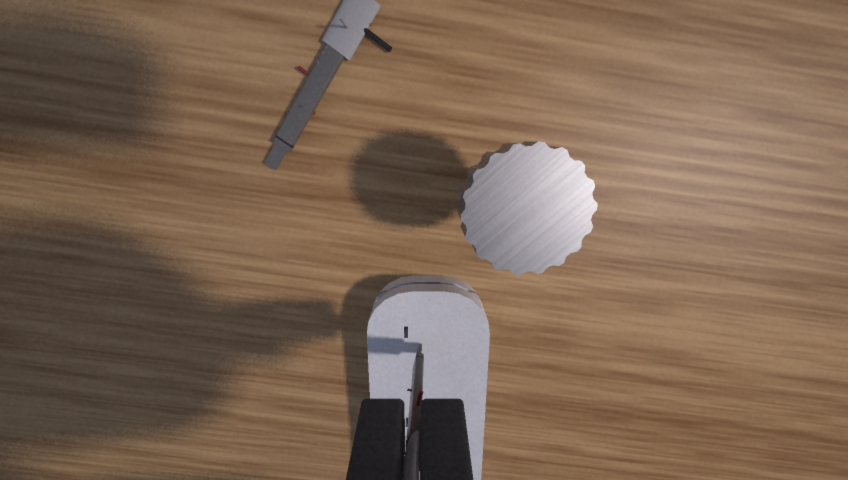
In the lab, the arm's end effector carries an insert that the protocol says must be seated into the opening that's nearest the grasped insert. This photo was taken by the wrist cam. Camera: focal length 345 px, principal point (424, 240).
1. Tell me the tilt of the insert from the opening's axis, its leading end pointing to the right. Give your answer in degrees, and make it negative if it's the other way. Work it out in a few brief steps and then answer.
Leading end at (419, 348)
30 mm back along its center line: (414, 417)
If it were straight, that would be at (417, 422)
The difference has a component of 3.1 px to the left
At about 4.28 px/mm, that's 3.1 / 4.28 = 0.7 mm
Its rear end leans asin(0.7 / 30) = 1° that way, so its leading end points to the right
Answer: 1

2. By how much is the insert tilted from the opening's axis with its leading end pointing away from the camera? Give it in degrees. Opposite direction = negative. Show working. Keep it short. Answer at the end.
If it were straight, the insert would be seen about 34° from end-on
It's seen about 31° from end-on
Its rear end leans 34 - 31 = 3° nearer to the camera, so its leading end points further from the camera
Answer: 3

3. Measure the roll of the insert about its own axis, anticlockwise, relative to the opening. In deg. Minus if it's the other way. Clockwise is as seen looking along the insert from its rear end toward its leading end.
-13

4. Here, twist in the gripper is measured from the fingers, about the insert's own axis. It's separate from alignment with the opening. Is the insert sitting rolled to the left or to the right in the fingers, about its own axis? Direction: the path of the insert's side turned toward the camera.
Right

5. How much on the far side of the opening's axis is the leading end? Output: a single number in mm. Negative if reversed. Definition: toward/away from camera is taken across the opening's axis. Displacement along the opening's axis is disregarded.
5.4

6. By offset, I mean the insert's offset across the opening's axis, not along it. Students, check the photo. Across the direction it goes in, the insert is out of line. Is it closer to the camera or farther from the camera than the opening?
Farther
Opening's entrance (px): (405, 332)
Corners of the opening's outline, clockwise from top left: (403, 326), (407, 326), (408, 337), (404, 337)
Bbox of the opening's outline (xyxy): [403, 326, 408, 337]

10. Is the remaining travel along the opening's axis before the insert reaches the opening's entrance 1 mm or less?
Yes
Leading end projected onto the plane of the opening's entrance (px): (419, 348)
